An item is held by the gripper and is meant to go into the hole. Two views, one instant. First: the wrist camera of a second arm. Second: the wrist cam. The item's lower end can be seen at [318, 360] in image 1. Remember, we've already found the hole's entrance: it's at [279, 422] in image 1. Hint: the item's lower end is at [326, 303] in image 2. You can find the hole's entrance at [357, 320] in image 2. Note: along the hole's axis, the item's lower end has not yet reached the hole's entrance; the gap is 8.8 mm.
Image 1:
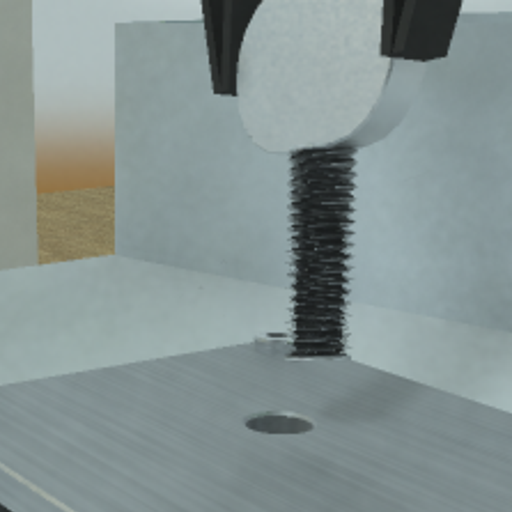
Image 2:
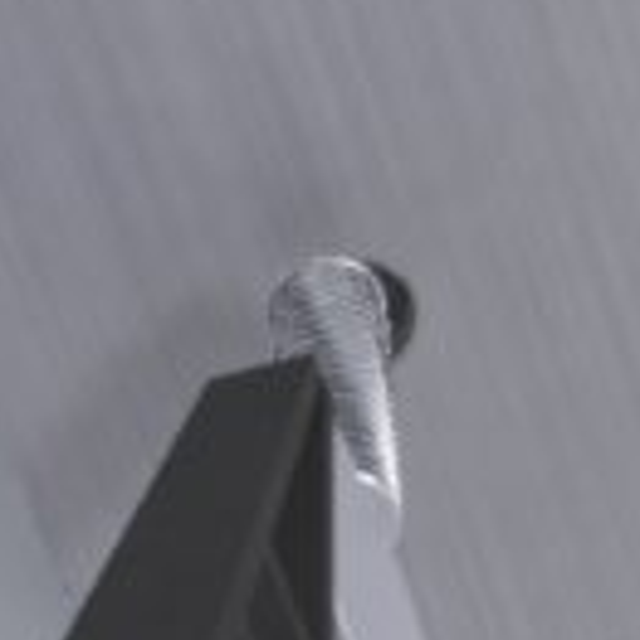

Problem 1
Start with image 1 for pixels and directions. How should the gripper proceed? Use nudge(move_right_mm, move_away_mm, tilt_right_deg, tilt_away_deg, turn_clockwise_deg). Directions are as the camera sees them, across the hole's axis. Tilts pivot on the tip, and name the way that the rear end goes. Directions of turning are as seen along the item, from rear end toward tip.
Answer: nudge(-4.0, 3.1, 3, -13, 0)
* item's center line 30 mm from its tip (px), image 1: [324, 89]
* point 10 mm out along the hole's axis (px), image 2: [367, 371]
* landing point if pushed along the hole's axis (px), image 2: [319, 261]
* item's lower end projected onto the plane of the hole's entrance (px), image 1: [312, 432]
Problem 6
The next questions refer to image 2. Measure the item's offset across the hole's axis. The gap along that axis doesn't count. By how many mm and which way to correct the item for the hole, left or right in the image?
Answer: 1.8 mm right
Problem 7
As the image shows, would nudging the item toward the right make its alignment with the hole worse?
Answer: No
